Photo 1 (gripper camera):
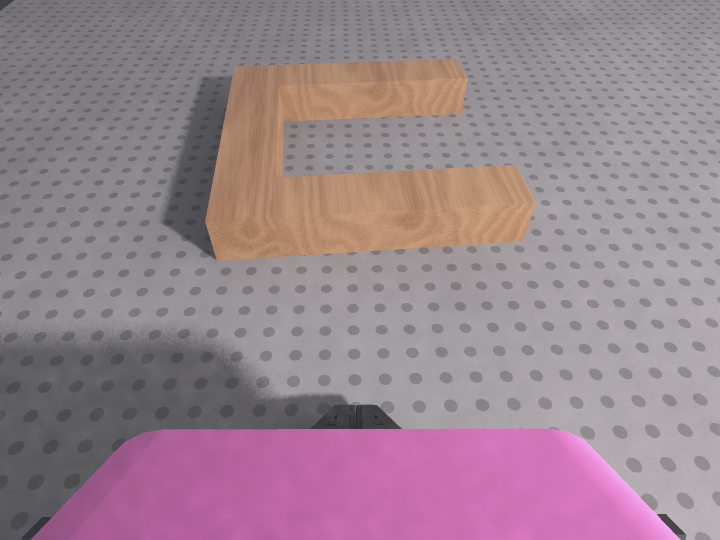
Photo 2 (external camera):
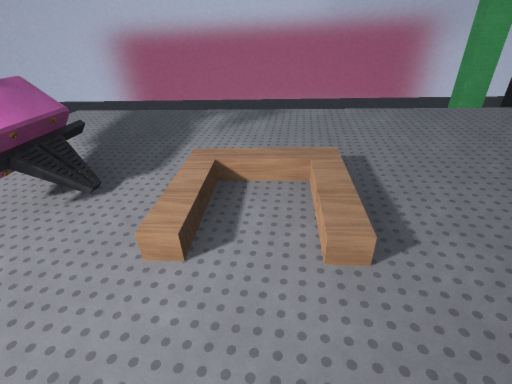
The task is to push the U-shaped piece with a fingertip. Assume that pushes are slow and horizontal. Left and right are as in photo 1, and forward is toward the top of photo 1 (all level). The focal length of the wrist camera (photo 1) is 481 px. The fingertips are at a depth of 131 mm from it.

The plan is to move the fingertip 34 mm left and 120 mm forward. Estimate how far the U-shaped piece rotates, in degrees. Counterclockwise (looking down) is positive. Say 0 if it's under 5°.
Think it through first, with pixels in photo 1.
The push goes from [355, 416] to [280, 162].
In photo 1, it goes mostly up.
The center of mass is at [333, 142]. Projected to the push's height, it's at [333, 150].
The push's line passes left of the center of mass.
Pushing up, left of the center of mass, turns it clockwise.
Answer: -16

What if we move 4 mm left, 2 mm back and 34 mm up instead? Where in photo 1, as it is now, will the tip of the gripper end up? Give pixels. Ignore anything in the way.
[339, 350]

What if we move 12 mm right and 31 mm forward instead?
[395, 324]

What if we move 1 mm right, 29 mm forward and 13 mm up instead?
[361, 304]
